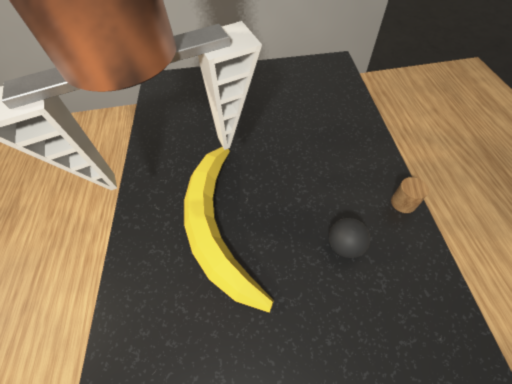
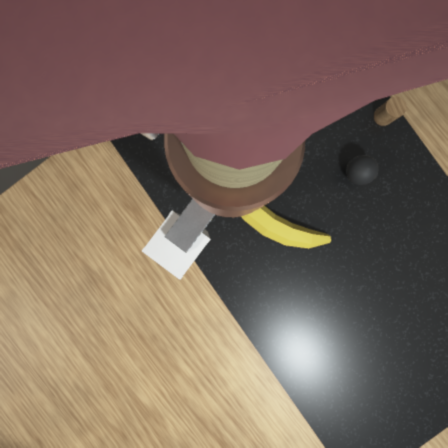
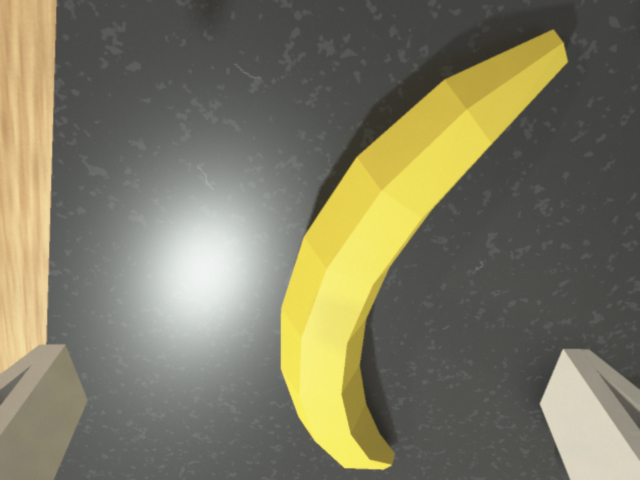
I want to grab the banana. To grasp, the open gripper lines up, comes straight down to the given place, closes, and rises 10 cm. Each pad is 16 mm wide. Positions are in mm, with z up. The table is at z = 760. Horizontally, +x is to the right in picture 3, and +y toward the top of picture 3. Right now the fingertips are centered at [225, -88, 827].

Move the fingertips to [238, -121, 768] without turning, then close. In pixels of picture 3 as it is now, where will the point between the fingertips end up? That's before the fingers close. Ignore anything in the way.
[354, 304]

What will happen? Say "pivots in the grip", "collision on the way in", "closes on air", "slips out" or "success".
success

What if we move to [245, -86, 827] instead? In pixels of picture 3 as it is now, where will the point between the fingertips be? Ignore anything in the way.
[420, 371]

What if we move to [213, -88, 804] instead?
[263, 299]
